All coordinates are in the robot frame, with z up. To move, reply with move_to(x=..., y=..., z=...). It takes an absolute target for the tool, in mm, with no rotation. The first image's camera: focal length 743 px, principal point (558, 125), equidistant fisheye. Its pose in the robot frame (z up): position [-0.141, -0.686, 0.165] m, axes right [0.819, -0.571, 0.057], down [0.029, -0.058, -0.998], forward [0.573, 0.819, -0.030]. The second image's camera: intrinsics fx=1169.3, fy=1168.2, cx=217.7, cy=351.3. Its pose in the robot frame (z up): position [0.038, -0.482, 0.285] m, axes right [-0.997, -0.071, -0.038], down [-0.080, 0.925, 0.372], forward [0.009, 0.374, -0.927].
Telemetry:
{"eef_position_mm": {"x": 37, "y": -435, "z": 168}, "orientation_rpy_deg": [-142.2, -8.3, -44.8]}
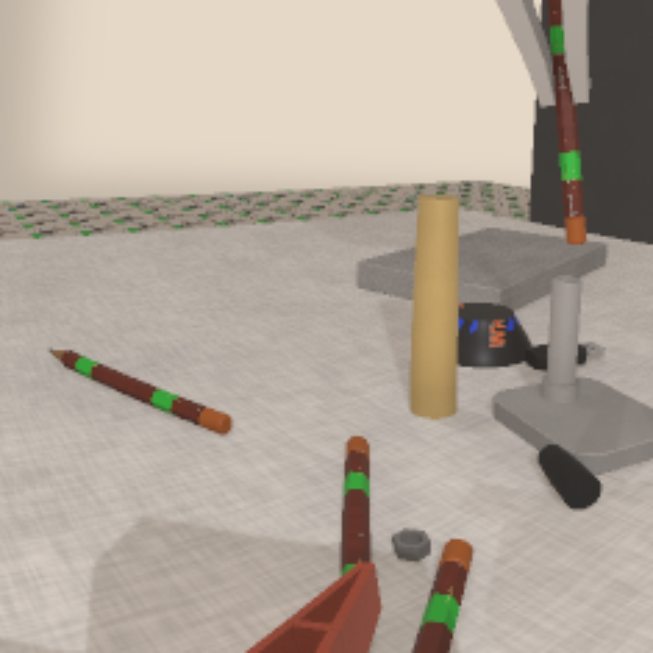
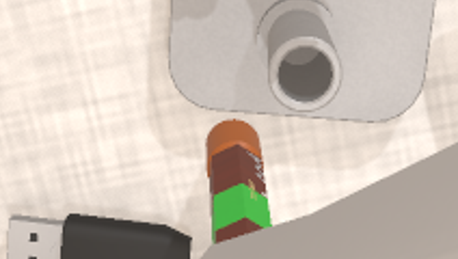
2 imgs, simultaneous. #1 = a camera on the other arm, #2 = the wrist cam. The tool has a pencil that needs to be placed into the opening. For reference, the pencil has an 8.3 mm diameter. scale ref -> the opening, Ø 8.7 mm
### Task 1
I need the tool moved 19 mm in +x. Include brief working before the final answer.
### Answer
Now at {"x": 37, "y": -435, "z": 168}
Move by {"x": 19, "y": 0, "z": 0}
x: 37 + 19 = 56
y: -435 + 0 = -435
z: 168 + 0 = 168
Answer: move_to(x=56, y=-435, z=168)
